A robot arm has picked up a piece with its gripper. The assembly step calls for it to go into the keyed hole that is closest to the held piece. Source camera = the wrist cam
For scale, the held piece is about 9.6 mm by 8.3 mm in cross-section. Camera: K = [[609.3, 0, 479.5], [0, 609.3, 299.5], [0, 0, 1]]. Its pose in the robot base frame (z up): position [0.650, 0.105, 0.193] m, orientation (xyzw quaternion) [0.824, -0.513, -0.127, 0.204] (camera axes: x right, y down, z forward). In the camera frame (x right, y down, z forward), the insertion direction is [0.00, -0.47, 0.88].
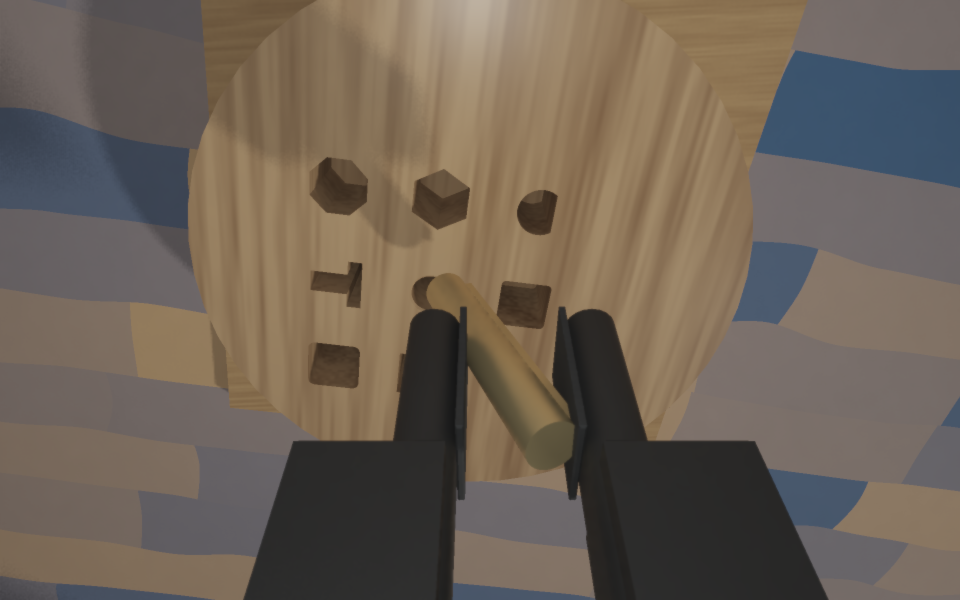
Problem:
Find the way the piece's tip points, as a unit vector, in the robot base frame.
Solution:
[-0.15, 0.30, -0.94]
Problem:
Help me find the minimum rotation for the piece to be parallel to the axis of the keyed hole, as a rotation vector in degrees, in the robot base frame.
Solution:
[-18, -9, 0]
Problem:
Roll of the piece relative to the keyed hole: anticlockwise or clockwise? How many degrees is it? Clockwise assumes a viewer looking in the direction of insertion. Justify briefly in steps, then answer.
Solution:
Across its tip, its midline runs from (423, 295) to (468, 287)
Matched to the keyed hole, that would run from (423, 292) to (467, 290)
So it's rolled about 8° anticlockwise
So: anticlockwise, 8°
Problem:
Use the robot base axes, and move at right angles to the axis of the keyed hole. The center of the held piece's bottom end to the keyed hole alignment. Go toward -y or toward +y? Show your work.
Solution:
Move to the right ≈ -3.2 mm, along [0.30, -0.95, 0.00]
Move away from the viewer ≈ 6.6 mm, along [-0.95, -0.30, 0.00]
y: -3.2 × -0.95 + 6.6 × -0.3 = 1.1 mm
So: +y
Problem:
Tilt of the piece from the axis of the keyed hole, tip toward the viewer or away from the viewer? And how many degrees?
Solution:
away, 3°
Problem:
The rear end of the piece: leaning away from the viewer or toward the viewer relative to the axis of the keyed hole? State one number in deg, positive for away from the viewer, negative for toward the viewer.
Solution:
-3
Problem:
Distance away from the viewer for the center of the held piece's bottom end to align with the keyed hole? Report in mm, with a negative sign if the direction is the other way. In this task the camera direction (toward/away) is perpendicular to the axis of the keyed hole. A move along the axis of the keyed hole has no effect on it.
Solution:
6.6
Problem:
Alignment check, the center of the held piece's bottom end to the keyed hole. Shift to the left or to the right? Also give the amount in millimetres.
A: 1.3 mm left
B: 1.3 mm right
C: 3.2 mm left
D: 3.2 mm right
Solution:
C
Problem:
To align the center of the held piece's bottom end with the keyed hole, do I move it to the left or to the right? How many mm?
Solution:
left, 3.2 mm
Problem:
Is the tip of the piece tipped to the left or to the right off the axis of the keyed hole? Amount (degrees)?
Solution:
left, 20°
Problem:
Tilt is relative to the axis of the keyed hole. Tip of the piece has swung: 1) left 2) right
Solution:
1
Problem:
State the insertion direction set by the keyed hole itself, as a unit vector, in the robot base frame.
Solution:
[0.00, 0.00, -1.00]
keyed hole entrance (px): (430, 294)
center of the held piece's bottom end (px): (445, 291)
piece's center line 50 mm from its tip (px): (552, 445)
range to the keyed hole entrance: 13.8 cm
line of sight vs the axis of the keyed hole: 28°
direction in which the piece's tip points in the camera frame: [-0.34, -0.44, 0.83]
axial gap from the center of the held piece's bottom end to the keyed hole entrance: 10.5 mm
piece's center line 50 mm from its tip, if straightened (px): (427, 461)
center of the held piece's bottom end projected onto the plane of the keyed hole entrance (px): (448, 270)
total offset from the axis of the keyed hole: 7.4 mm
